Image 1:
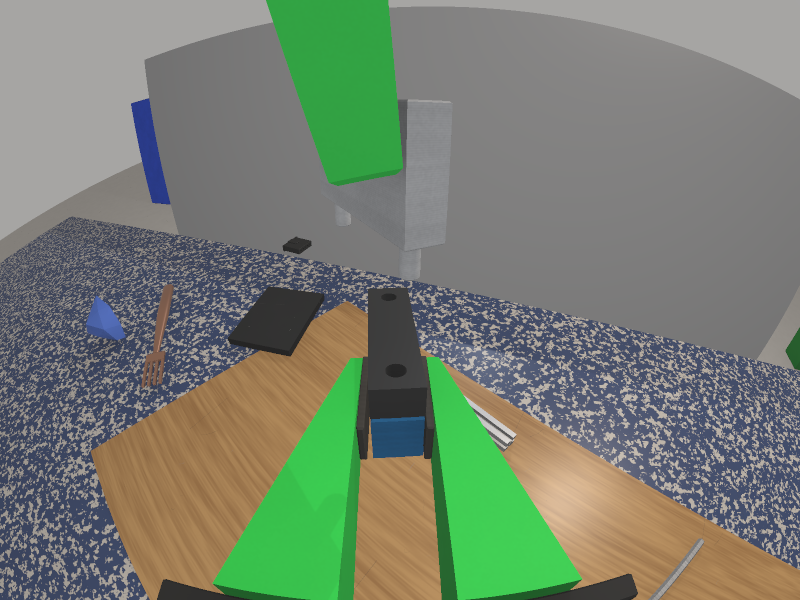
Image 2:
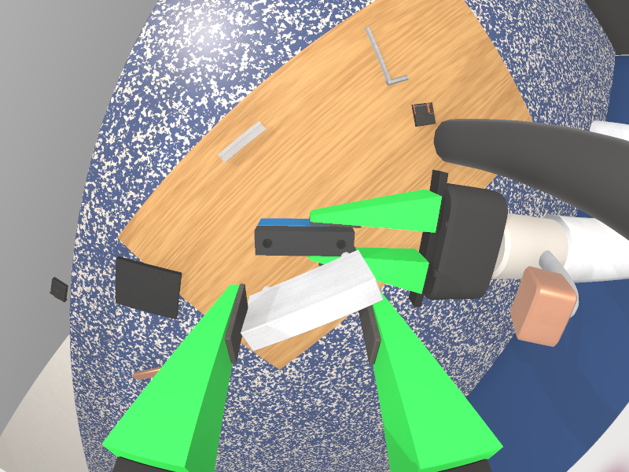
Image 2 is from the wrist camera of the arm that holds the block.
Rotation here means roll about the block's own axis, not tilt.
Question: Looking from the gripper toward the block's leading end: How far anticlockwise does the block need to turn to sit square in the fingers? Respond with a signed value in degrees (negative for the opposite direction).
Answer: -25

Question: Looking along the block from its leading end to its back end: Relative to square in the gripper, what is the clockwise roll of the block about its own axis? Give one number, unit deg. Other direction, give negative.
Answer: 25
